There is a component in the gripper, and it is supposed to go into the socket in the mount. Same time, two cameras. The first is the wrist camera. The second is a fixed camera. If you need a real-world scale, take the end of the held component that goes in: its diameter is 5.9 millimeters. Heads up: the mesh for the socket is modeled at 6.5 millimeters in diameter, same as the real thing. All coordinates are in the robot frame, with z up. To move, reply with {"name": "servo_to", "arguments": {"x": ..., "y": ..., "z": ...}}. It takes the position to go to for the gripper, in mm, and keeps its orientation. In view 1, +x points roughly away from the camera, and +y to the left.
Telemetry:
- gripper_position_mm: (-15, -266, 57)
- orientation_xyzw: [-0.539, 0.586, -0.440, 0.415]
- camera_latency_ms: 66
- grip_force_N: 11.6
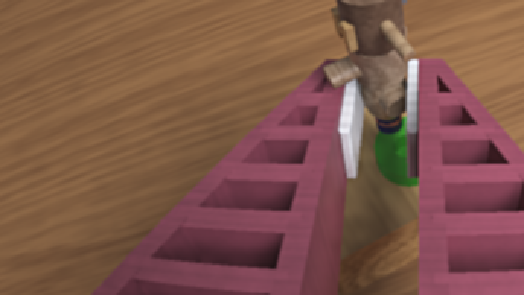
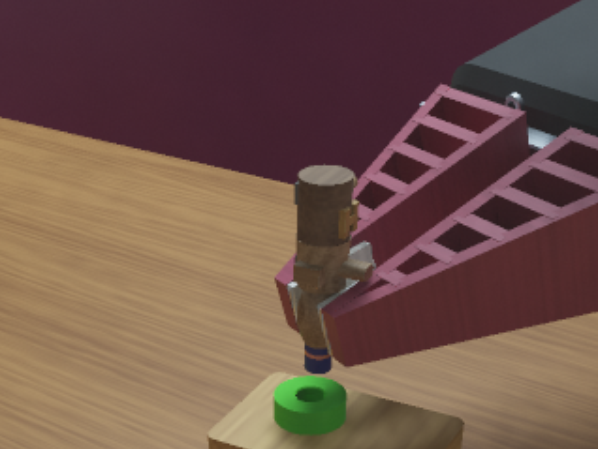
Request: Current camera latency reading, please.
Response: 66 ms
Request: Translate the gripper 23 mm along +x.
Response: {"name": "servo_to", "arguments": {"x": 8, "y": -266, "z": 57}}
